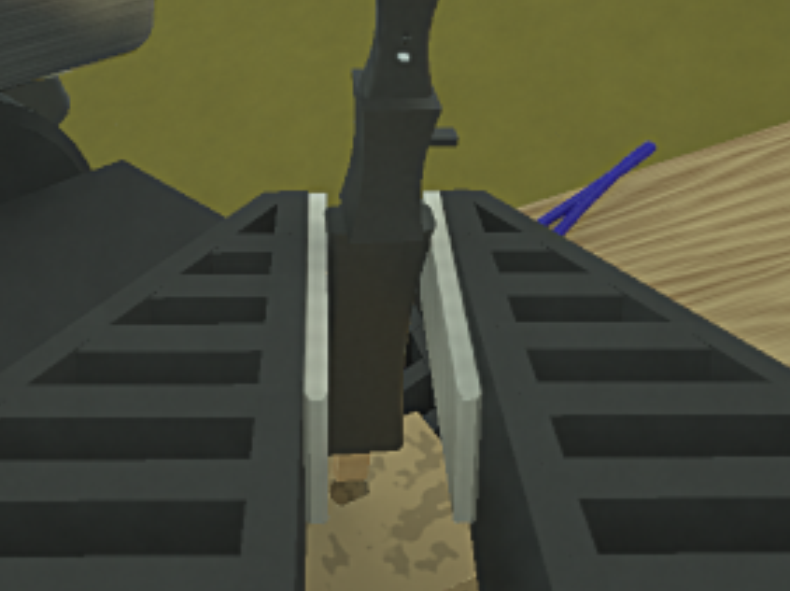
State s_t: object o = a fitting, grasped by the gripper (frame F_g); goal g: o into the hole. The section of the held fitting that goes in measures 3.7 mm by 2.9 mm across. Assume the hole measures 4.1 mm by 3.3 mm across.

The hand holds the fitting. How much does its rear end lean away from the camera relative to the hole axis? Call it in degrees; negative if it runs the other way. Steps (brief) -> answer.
Tip at (349, 471)
50 mm back along its center line: (399, 53)
If it were straight, that would be at (350, 11)
The difference has a component of 33.5 px towards the camera
At about 4.55 px/mm, that's 33.5 / 4.55 = 7.4 mm
Its rear end leans asin(7.4 / 50) = 9° that way, so its tip points away from the camera
So: -9
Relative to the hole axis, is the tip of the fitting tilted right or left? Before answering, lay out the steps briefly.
Tip at (349, 471)
50 mm back along its center line: (399, 53)
If it were straight, that would be at (350, 11)
The difference has a component of 47.1 px right
At about 11.92 px/mm, that's 47.1 / 11.92 = 4.0 mm
Its rear end leans asin(4.0 / 50) = 5° that way, so its tip points left
So: left
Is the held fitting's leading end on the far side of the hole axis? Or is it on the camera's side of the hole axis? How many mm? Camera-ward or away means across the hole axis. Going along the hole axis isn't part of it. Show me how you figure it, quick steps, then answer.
Tip at (349, 471), hole at (349, 490)
Gap along the axis ≈ 3.6 mm
Pushed straight in, it lands at (349, 499)
Its miss has a component of 9.6 px towards the camera
Scale that way ≈ 7.97 px/mm
Offset = 9.6 / 7.97 = 1.2 mm
So: camera's side, 1.2 mm
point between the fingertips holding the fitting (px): (373, 243)
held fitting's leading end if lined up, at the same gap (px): (349, 462)
